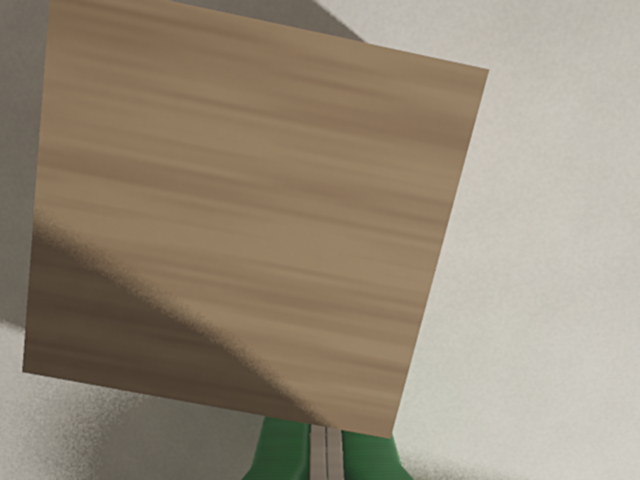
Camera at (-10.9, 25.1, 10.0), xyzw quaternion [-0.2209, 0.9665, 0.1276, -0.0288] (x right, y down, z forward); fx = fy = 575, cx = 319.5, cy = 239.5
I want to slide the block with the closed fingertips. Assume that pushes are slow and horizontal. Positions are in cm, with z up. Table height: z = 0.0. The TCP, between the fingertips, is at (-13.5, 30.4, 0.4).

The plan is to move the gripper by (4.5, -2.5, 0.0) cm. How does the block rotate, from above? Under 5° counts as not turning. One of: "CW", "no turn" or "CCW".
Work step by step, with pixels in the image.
The push goes from (325, 408) to (148, 182).
In the image, it goes mostly up.
The center of mass is at (263, 188). Projected to the push's height, it's at (274, 168).
The push's line passes left of the center of mass.
Pushing up, left of the center of mass, turns it clockwise.
Answer: CW
